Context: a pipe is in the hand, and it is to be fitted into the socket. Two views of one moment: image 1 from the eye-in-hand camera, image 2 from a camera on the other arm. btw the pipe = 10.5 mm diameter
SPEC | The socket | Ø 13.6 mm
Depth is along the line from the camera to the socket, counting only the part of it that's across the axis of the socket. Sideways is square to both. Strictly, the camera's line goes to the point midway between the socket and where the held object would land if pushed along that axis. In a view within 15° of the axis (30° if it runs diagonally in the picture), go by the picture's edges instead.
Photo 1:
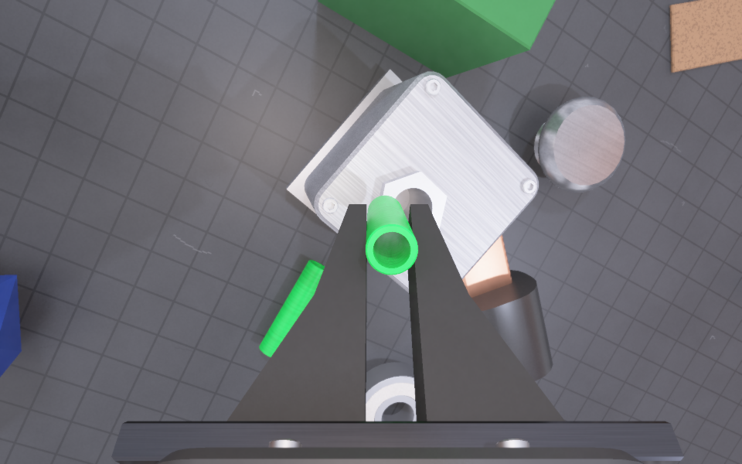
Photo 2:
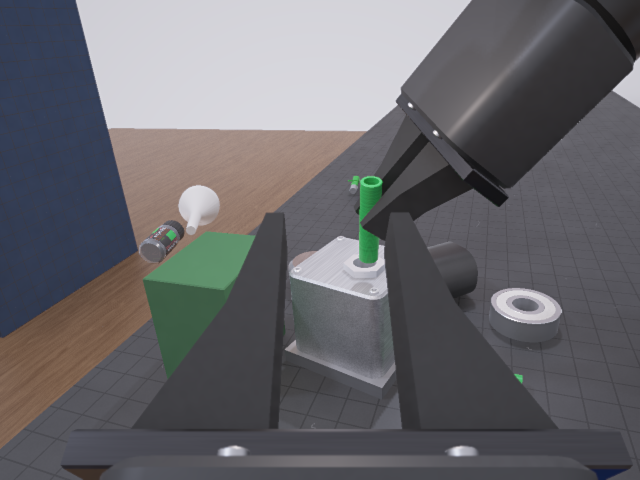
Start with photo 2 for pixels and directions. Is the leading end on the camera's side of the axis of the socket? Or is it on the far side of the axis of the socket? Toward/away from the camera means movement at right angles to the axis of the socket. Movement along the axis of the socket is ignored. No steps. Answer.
camera's side
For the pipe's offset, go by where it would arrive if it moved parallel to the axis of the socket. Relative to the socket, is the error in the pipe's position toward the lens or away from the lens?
Toward the lens
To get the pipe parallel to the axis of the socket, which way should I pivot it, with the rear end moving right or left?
left
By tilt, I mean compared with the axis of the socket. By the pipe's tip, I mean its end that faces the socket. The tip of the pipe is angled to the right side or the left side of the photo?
It is angled to the left side.
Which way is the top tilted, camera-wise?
Toward the camera.
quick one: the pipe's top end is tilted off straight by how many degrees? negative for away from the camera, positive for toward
+11°
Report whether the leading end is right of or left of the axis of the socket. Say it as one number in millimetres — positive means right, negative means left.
2.1
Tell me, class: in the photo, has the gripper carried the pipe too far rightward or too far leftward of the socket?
It has carried it too far rightward.
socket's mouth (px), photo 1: [412, 208]
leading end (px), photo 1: [384, 212]
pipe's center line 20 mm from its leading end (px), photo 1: [387, 225]
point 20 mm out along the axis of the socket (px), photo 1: [433, 219]
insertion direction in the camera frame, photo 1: [-0.20, -0.20, 0.96]
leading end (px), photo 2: [368, 257]
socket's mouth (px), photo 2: [364, 262]
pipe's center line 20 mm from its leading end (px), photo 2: [369, 226]
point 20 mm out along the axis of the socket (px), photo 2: [364, 230]
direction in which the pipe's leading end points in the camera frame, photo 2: [0.03, 0.81, 0.59]
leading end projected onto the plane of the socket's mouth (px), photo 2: [368, 271]
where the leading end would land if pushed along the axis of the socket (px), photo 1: [378, 208]
